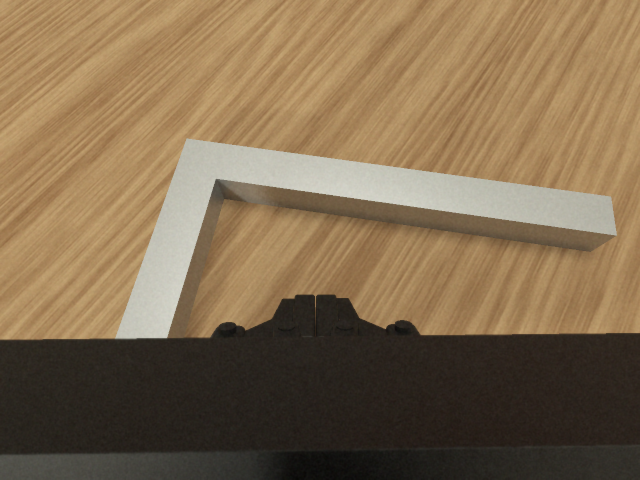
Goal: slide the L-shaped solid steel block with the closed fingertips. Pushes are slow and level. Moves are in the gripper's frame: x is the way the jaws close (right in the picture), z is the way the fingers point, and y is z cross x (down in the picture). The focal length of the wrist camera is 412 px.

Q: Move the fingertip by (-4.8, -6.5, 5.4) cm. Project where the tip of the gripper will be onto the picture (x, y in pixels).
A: (194, 118)

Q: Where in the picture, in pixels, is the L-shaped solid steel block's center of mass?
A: (327, 215)

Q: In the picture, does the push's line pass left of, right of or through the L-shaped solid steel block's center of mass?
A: Left of it

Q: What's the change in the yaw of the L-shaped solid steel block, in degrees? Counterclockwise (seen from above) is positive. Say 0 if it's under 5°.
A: -28

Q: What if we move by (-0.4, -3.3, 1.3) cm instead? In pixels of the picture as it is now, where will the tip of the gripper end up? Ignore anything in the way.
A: (303, 218)

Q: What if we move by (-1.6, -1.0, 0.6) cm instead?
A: (267, 291)

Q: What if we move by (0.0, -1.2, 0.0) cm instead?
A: (315, 290)

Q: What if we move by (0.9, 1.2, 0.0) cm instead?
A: (342, 359)

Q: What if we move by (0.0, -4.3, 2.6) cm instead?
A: (314, 180)

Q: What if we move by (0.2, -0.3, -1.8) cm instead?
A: (322, 348)

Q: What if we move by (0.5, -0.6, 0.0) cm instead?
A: (329, 309)
